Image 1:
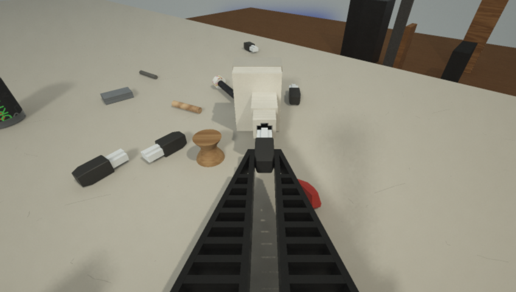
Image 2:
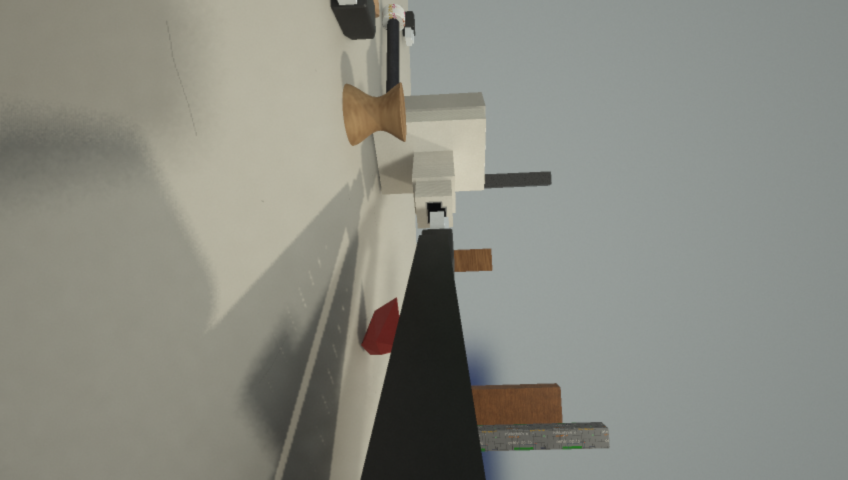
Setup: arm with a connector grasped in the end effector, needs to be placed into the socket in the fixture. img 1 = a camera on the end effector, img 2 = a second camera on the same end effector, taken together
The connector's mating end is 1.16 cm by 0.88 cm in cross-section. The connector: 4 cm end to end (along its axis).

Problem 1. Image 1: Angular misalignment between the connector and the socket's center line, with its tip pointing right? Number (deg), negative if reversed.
0
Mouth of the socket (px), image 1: [264, 129]
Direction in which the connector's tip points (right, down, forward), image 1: [0.00, -0.61, 0.79]
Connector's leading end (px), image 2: [437, 221]
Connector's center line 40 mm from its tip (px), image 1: [264, 167]
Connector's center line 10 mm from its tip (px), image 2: [437, 233]
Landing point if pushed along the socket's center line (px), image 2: [437, 212]
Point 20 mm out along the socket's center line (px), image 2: [434, 236]
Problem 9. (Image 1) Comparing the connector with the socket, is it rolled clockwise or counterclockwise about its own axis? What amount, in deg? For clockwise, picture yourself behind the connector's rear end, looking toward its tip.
0°
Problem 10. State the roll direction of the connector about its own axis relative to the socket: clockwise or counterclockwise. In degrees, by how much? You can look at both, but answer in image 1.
0°
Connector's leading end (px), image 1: [264, 133]
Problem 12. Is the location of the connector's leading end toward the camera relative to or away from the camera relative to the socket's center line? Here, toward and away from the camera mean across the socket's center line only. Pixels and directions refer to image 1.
Toward
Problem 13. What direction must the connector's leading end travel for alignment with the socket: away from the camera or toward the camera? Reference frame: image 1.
Away
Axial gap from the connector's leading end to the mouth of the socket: 8 mm
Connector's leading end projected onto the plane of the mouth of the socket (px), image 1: [264, 127]
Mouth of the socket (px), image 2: [434, 212]
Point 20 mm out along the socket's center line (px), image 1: [264, 143]
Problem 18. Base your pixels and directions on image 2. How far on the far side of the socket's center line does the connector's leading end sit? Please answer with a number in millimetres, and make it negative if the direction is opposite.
0
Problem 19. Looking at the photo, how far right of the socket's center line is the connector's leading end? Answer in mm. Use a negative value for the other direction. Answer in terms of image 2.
1
